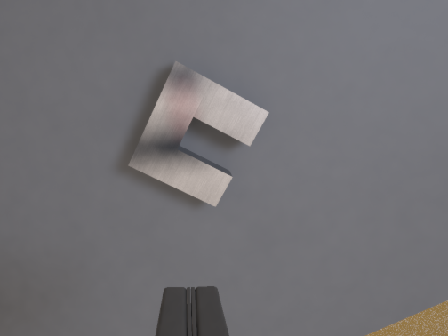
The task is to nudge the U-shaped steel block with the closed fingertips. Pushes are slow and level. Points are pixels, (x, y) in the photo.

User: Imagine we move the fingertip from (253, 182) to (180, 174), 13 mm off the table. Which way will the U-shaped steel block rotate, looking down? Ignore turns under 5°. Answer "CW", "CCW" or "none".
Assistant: CW
